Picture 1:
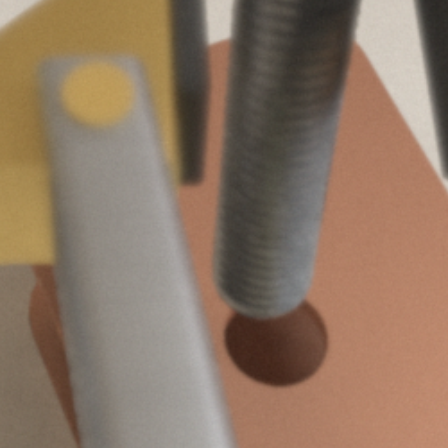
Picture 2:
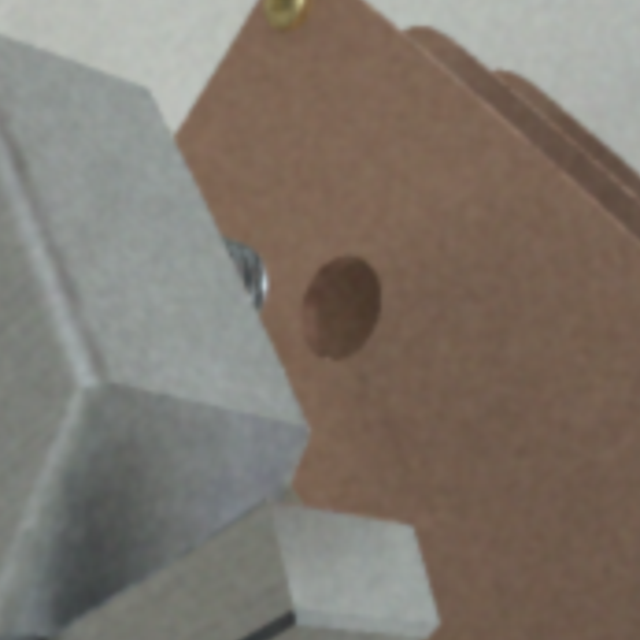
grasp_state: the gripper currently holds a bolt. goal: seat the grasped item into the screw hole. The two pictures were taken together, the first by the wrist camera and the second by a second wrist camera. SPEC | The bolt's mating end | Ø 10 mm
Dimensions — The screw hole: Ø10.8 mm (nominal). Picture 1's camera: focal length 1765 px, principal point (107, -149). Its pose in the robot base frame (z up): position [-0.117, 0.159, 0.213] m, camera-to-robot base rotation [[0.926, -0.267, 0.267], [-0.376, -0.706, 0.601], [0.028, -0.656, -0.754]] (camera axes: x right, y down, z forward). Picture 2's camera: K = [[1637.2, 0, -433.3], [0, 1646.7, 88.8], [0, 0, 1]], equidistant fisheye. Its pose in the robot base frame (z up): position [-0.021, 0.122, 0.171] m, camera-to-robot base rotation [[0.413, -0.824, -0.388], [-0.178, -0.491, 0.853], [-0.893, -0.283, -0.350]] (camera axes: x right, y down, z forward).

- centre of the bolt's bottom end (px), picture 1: (261, 274)
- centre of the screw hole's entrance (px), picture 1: (275, 337)
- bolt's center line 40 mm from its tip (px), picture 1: (291, 38)
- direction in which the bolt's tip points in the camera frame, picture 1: [0.00, 0.66, 0.75]
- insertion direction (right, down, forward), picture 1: [-0.03, 0.66, 0.75]
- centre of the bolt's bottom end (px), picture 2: (234, 294)
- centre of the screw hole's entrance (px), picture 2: (340, 307)
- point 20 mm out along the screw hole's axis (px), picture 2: (209, 263)
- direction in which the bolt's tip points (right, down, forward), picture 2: [0.91, 0.26, 0.33]
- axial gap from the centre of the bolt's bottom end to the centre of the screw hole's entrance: 13 mm
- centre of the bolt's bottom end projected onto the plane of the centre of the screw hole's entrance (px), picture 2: (321, 321)
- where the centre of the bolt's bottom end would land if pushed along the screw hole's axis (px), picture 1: (249, 336)
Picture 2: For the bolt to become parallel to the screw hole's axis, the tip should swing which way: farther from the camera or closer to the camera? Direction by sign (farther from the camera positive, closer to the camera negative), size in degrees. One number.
1.3
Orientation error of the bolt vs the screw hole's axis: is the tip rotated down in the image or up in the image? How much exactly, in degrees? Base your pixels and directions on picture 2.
up, 1.3 degrees
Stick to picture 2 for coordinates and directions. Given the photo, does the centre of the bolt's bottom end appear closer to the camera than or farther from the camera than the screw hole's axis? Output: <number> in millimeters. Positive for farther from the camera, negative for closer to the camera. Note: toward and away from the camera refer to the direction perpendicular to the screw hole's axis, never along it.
2
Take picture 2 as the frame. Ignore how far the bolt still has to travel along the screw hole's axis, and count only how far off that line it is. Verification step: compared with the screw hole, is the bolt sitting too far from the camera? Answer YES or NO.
YES
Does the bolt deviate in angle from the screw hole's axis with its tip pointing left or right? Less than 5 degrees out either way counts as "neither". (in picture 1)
neither
